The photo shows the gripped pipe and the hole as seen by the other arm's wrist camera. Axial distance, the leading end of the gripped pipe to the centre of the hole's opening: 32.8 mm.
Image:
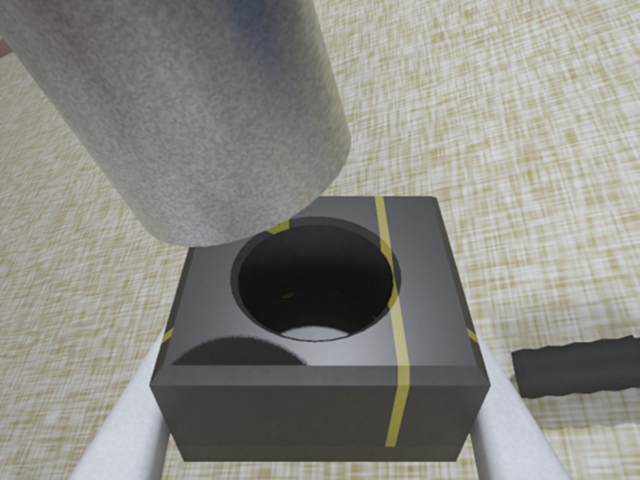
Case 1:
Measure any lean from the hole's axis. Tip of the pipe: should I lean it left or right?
Left.

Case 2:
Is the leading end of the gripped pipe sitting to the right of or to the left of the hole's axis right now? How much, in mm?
10.7 mm left

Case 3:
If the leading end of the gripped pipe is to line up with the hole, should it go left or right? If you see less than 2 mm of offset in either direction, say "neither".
right

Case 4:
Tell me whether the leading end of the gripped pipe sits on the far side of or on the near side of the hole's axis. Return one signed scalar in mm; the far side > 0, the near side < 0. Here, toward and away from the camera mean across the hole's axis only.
-10.3

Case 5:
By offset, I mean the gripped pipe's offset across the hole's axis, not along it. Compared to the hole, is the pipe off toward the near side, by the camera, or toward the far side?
Toward the near side, 10.3 mm.
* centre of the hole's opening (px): (315, 271)
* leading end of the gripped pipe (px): (241, 164)
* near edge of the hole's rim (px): (323, 335)
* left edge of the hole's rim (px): (237, 276)
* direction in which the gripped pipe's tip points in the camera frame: [0.28, 0.69, 0.67]
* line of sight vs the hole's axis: 43°
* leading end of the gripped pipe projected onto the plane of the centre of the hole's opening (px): (261, 316)
